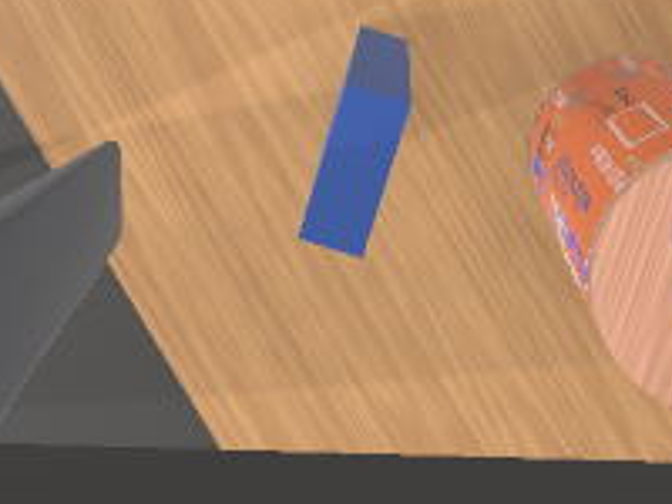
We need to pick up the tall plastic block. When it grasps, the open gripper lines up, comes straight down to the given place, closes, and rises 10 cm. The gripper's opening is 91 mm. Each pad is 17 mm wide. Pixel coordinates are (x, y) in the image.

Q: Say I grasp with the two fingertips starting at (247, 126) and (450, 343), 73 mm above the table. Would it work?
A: No
